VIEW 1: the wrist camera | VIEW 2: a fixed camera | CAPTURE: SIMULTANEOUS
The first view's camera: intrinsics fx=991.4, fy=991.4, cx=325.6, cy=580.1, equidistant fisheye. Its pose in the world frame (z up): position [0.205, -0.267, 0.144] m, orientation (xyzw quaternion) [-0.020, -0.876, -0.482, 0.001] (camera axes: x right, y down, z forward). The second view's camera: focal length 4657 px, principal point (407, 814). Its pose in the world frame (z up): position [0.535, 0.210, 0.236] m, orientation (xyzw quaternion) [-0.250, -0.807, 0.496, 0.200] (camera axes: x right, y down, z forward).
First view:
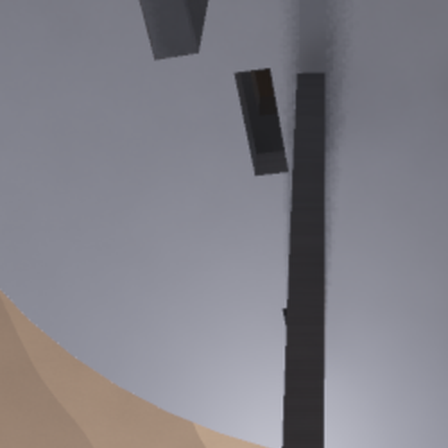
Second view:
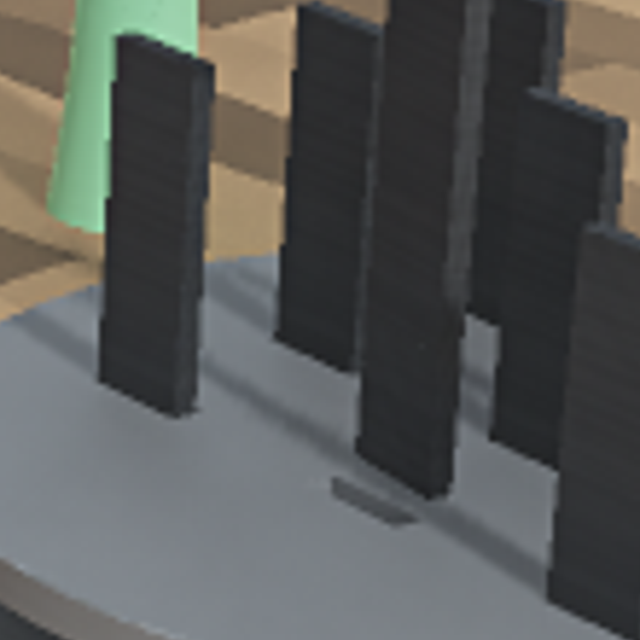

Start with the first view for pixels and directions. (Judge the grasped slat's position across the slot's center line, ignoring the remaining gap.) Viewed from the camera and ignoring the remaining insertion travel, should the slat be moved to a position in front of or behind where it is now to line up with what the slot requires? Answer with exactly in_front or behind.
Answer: behind

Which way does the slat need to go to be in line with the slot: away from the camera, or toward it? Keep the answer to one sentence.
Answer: It needs to go away from the camera.

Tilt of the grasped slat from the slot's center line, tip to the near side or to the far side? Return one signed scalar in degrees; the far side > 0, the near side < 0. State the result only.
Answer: -1
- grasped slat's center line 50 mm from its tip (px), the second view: (432, 78)
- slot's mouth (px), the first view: (262, 123)
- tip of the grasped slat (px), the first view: (311, 122)
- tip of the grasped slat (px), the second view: (402, 475)
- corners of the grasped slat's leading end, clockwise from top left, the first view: (296, 72), (324, 72), (325, 170), (299, 170)
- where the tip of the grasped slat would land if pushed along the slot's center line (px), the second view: (401, 489)
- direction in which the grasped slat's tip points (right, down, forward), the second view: [-0.07, 0.89, 0.45]
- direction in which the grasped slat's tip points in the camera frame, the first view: [0.00, -0.86, 0.52]

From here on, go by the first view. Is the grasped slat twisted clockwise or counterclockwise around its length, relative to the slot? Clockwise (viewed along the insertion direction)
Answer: clockwise

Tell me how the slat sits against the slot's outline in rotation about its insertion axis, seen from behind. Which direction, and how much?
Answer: Clockwise, 7 degrees
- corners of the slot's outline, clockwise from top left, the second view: (303, 482), (332, 475), (423, 519), (394, 527)
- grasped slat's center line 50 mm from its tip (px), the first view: (306, 411)
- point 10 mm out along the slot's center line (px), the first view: (260, 164)
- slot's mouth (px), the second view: (363, 501)
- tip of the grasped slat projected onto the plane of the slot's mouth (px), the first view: (311, 115)

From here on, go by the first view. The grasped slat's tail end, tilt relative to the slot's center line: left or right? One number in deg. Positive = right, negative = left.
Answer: -1

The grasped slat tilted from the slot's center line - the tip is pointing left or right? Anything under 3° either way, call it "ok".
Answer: ok
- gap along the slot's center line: 1.8 mm
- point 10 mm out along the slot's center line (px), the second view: (369, 423)
